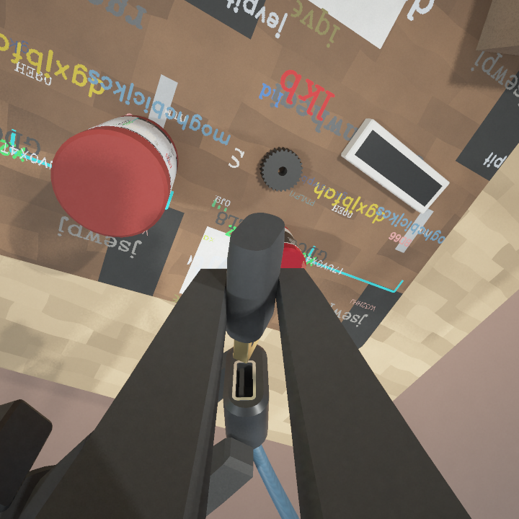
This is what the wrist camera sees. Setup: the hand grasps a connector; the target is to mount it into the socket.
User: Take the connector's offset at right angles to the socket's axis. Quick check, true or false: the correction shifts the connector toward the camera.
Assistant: True
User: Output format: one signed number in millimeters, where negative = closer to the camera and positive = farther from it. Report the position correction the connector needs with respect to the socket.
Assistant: -5
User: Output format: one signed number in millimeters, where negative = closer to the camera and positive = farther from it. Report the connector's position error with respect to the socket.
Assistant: 5
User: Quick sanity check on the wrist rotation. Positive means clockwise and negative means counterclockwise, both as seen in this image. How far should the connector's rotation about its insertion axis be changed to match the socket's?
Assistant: -23.3°
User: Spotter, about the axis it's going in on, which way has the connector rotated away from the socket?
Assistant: Clockwise
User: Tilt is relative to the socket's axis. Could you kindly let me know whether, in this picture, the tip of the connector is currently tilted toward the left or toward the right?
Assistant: The tip is tilted toward the left.
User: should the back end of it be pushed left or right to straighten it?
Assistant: left
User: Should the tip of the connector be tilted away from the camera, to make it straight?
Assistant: No
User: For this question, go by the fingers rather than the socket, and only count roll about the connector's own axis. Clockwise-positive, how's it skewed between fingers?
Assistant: +23.6°
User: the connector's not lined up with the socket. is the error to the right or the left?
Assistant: to the right
